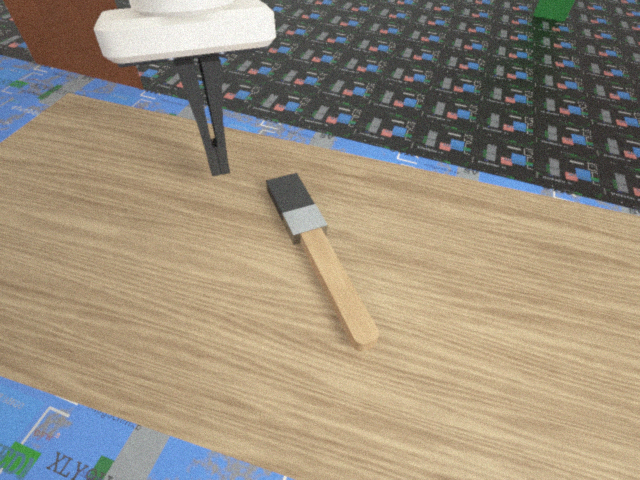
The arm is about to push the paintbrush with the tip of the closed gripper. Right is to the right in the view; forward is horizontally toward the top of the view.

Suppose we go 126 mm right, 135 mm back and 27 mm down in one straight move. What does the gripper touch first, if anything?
The paintbrush
